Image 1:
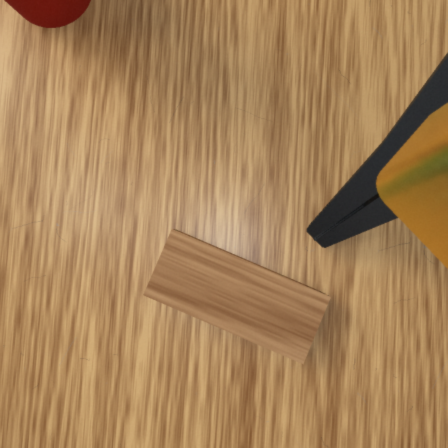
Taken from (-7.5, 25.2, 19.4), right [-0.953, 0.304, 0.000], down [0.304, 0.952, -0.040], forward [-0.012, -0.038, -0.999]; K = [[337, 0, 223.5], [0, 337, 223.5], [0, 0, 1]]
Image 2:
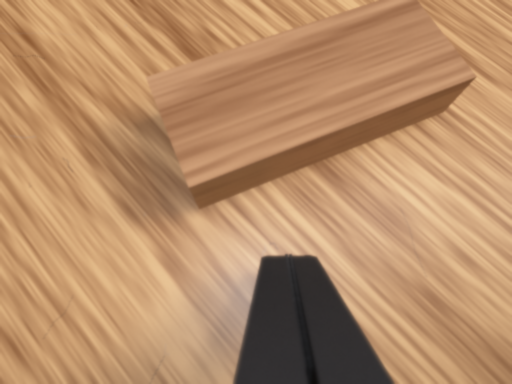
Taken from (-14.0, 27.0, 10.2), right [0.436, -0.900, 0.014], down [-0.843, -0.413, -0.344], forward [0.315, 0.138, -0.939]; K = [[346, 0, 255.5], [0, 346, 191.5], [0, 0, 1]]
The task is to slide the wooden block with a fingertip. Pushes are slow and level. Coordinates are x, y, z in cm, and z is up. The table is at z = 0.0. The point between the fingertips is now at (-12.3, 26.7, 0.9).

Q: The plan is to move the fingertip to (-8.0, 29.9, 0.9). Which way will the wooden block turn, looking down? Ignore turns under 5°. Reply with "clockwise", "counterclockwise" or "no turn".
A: clockwise
